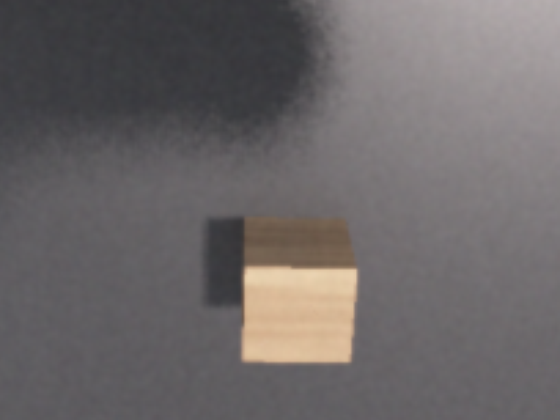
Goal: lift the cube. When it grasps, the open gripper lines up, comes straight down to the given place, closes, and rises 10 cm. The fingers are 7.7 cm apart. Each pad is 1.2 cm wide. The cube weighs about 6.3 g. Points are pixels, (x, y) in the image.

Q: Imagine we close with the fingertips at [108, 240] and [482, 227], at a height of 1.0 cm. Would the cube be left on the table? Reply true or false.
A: false
